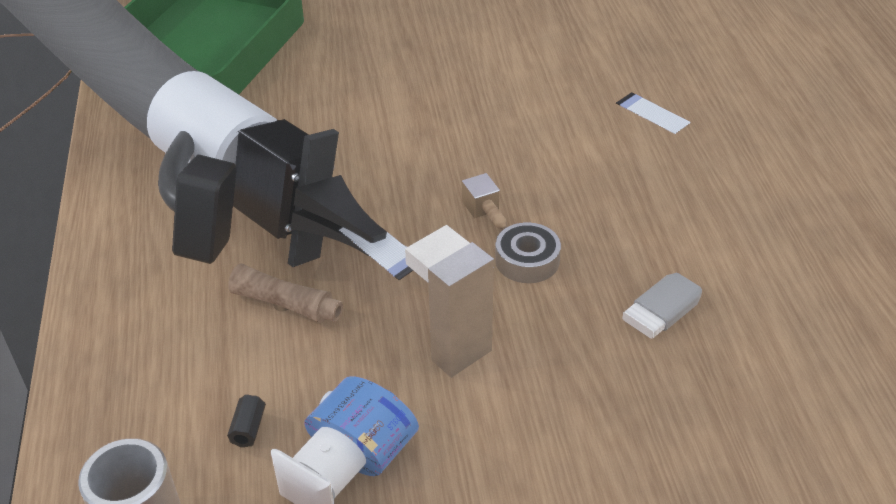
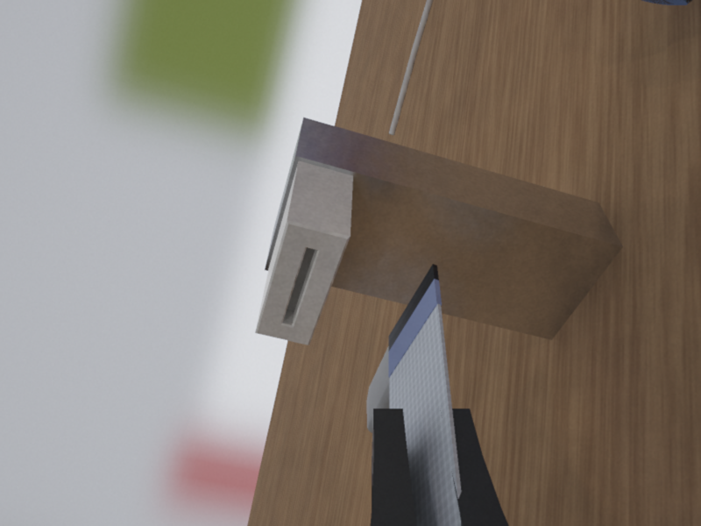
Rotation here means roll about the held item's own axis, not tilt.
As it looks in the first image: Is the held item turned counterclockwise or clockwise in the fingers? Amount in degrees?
counterclockwise, 21°
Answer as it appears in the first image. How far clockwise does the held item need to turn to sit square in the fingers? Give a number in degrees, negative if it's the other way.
21
